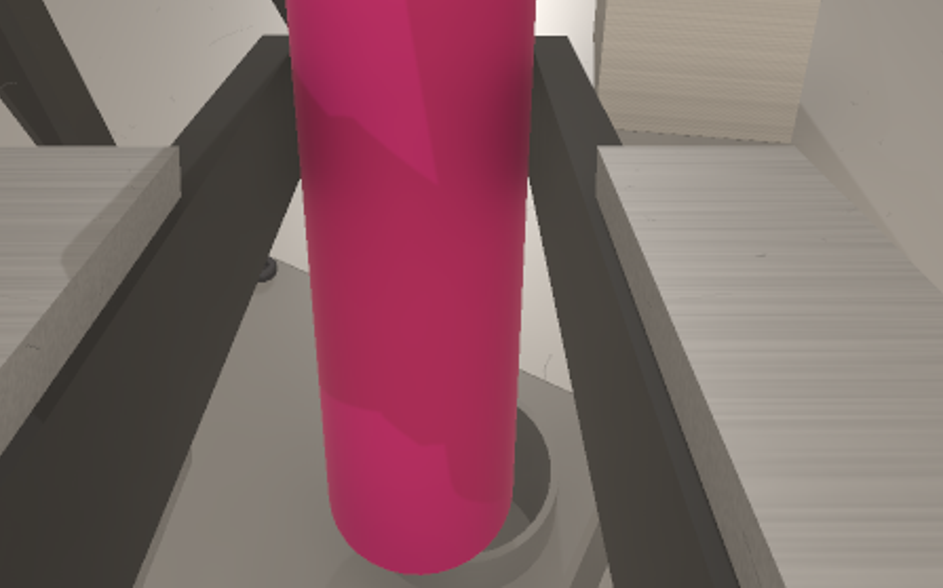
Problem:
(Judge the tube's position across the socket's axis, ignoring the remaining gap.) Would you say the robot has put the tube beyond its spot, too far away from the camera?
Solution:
No

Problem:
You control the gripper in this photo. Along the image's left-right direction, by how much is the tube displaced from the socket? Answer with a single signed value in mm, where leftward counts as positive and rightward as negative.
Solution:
+6 mm

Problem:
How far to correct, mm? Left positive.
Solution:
-6 mm

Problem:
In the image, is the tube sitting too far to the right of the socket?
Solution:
No
